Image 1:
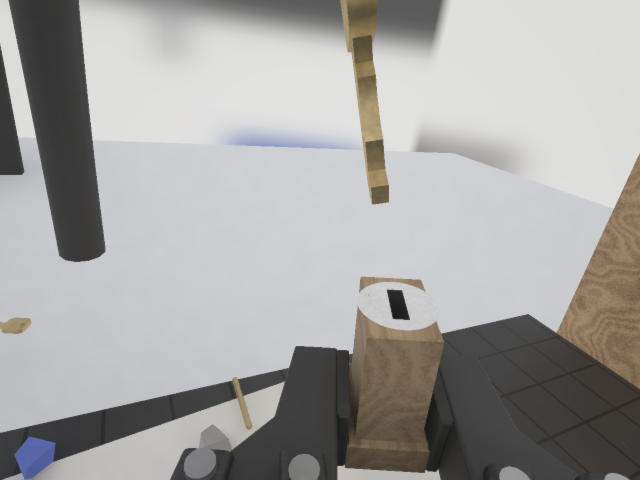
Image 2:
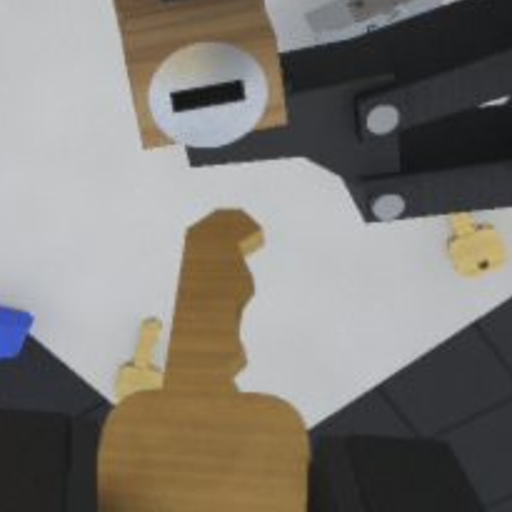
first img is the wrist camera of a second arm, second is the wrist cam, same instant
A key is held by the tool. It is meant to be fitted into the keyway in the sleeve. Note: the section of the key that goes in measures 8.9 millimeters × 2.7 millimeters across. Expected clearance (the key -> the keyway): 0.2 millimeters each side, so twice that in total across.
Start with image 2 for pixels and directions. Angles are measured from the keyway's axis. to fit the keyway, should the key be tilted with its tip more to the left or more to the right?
left
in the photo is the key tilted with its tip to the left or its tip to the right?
right
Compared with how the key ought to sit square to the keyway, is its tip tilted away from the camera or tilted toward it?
Toward it
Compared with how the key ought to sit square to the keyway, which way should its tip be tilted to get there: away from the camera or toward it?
Away from the camera
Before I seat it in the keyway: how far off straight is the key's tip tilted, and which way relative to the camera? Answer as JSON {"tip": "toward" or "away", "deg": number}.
{"tip": "toward", "deg": 11.2}
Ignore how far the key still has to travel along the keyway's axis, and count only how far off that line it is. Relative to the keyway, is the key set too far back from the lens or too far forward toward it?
Too far back from the lens, 5.4 mm.
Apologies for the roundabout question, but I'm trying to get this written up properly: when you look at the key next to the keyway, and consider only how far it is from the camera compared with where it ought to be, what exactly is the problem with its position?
It's too far from the camera
